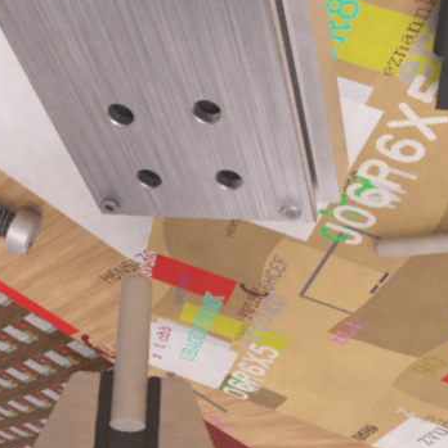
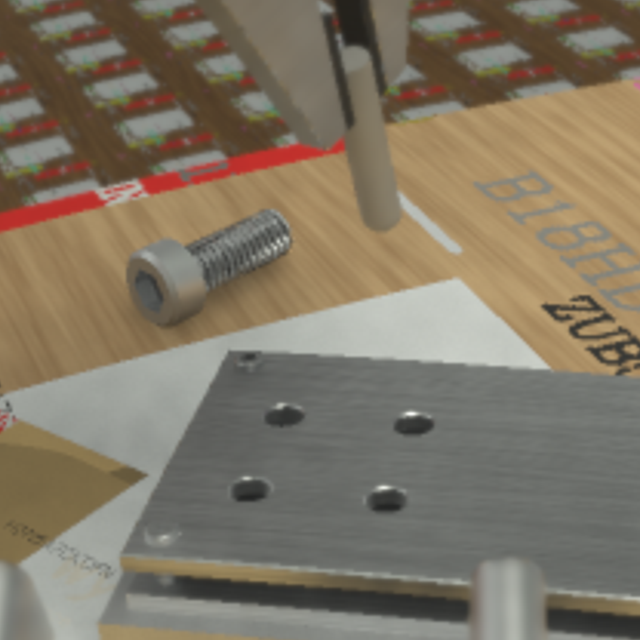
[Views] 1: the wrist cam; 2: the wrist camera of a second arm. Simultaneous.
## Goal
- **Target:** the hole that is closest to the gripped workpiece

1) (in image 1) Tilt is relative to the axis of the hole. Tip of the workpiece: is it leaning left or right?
Left.
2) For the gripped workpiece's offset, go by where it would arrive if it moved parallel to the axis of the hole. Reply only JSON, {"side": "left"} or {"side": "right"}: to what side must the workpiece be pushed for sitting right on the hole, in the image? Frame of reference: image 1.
{"side": "right"}
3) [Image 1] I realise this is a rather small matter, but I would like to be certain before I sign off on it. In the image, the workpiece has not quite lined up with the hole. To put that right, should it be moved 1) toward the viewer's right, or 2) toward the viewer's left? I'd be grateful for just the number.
1
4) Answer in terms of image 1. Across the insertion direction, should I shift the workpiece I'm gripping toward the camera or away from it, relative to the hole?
I should shift it away from the camera.
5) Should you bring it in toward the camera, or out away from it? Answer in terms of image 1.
Out away from it
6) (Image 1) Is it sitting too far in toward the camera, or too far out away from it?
Too far in toward the camera
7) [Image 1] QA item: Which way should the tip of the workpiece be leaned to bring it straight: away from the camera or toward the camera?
The tip should be leaned 5° toward the camera.
